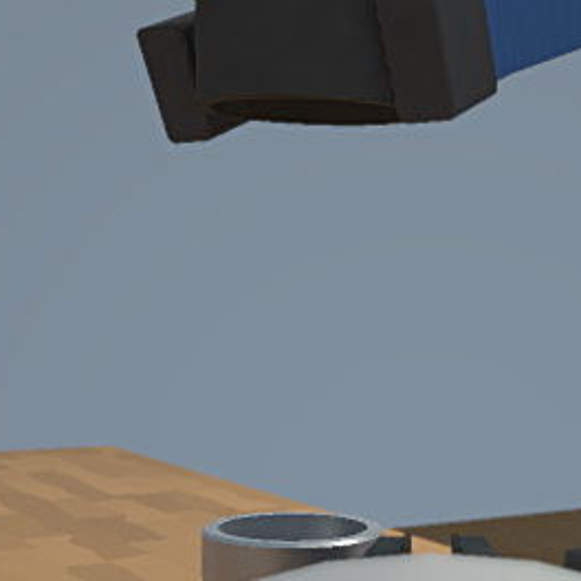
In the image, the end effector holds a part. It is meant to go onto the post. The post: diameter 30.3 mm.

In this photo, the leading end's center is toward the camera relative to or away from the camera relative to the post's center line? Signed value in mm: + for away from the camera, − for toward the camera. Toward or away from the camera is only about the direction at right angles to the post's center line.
-3

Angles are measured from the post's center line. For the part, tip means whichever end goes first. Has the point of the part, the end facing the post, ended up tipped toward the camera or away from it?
Away from it

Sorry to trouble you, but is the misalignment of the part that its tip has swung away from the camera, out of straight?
Yes
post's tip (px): [293, 526]
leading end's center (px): [313, 112]
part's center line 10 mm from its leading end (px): [313, 43]
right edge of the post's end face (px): [379, 526]
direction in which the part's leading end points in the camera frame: [-0.03, 0.97, 0.23]
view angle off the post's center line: 80°
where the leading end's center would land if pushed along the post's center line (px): [313, 529]
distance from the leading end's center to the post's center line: 4 mm
